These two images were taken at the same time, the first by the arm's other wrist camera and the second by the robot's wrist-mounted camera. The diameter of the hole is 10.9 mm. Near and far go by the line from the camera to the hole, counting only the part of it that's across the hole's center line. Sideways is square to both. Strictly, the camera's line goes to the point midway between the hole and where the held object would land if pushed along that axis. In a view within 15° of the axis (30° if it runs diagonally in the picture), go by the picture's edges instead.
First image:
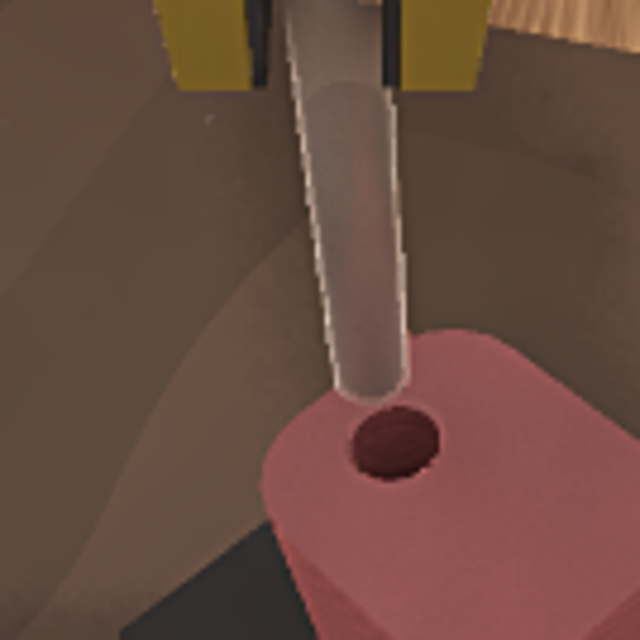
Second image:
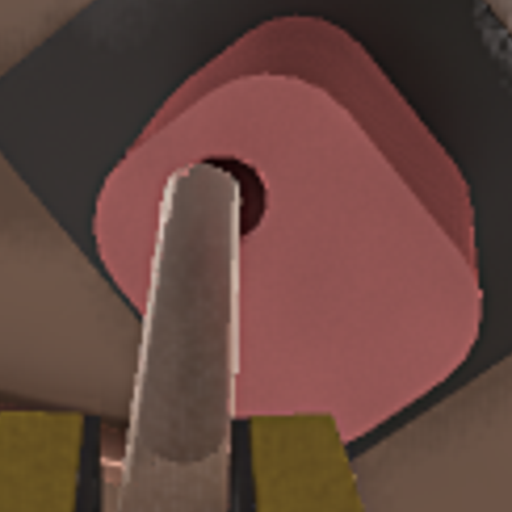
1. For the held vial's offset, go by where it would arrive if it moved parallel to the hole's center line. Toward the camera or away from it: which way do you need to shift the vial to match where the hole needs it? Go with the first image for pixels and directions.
Toward
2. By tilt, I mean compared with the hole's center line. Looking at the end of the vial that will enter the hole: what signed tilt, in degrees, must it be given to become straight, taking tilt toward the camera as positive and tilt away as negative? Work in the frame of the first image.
9°
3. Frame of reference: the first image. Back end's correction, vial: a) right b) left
b
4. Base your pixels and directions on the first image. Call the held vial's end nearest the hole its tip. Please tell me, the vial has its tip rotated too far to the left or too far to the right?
Too far to the left.
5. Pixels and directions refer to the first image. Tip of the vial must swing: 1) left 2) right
2
